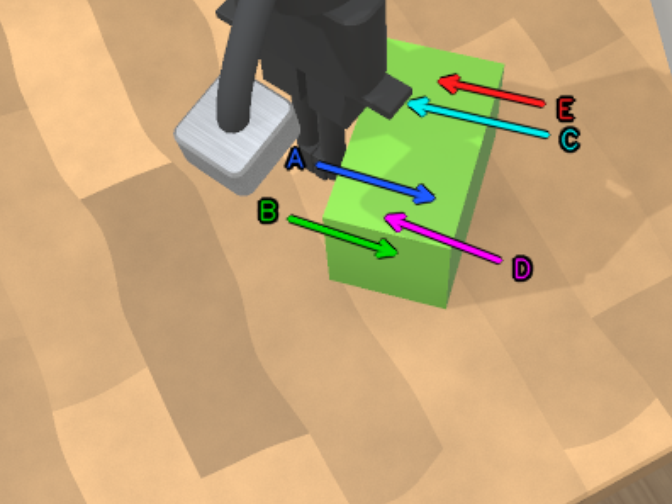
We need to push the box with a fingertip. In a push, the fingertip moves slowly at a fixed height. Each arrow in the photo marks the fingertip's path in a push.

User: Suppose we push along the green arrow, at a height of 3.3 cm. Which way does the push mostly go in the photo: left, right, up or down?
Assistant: right

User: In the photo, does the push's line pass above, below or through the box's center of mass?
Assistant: Below it

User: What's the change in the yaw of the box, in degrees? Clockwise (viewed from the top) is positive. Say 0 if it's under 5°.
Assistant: -32
